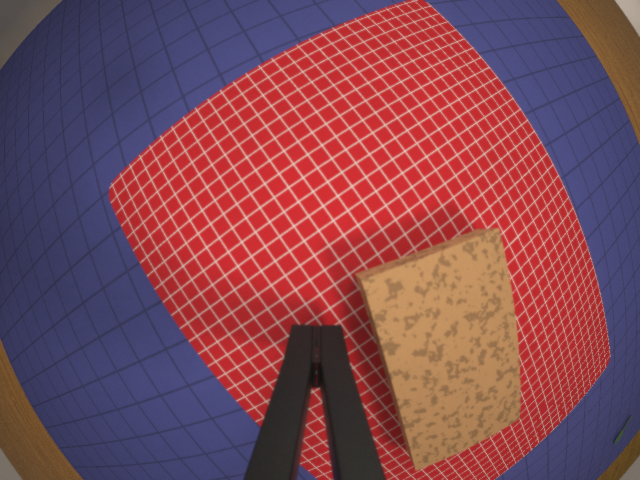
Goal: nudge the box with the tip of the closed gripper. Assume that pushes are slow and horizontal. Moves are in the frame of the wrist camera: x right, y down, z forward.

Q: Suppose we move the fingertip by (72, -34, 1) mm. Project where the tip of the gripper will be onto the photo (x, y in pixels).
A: (463, 264)

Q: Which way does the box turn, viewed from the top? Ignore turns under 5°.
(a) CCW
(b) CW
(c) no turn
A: b
